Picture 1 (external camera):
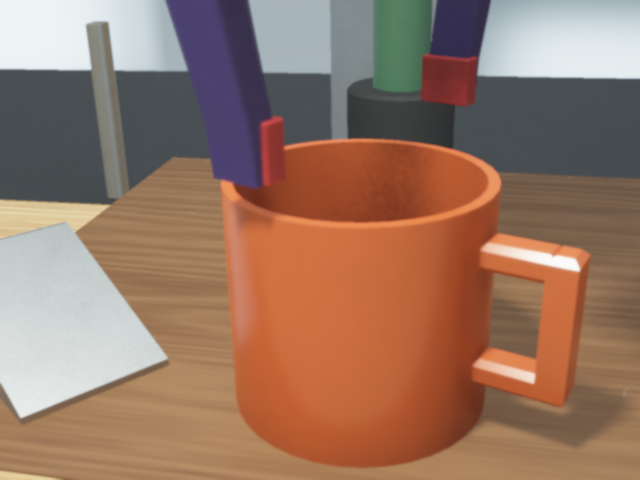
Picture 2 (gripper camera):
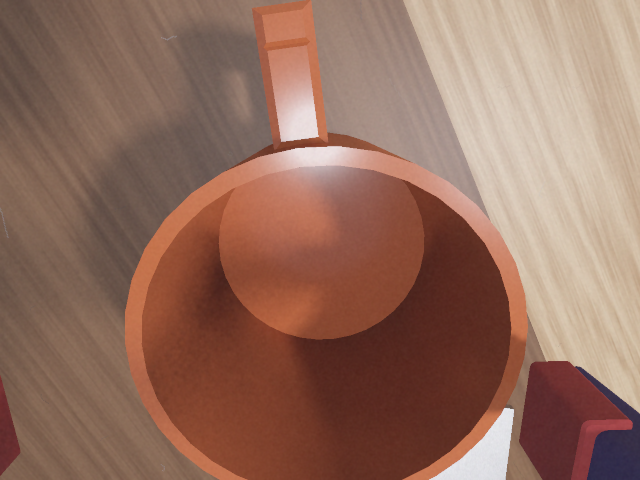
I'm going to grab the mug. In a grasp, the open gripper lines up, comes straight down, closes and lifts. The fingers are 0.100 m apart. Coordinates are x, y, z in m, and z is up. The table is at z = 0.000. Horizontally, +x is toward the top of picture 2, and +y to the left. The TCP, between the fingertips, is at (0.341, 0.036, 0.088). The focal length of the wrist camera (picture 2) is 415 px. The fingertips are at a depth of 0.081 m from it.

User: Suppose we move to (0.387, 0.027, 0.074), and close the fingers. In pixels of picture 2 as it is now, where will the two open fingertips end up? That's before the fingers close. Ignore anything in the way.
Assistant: (59, 168) and (569, 160)

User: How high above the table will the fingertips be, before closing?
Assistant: 0.074 m

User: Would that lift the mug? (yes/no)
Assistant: no

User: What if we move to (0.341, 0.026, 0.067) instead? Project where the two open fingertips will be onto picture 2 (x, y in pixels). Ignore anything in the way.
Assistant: (114, 355) and (524, 347)

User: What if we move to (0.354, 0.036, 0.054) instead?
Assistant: (90, 284) and (469, 278)

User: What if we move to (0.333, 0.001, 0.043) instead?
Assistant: (237, 333) and (563, 327)

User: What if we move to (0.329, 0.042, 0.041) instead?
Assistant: (103, 343) and (425, 337)
